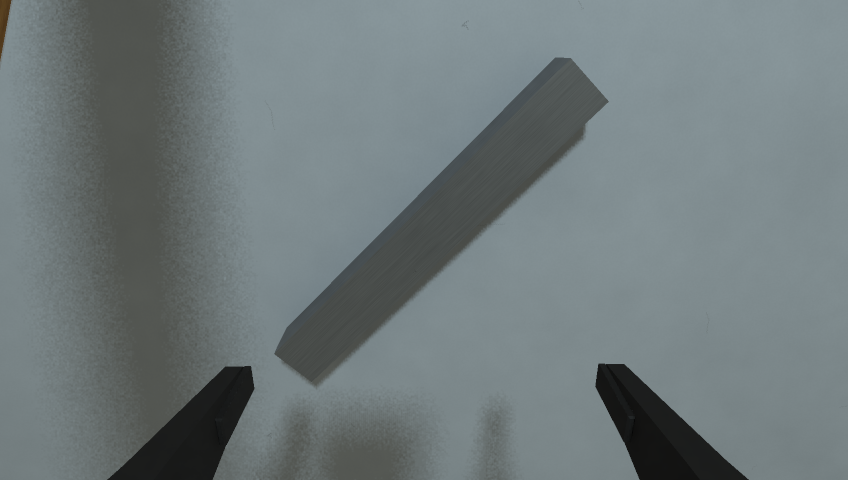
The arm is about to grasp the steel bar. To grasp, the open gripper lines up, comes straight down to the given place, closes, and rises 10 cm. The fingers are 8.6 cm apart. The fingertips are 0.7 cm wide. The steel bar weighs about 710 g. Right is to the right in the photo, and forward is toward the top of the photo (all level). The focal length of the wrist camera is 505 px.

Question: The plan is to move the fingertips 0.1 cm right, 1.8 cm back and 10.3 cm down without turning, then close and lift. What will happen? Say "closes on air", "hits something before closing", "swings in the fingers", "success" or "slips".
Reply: swings in the fingers

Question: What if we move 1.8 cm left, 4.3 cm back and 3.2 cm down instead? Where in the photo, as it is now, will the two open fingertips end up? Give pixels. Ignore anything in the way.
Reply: [245, 425] and [498, 424]
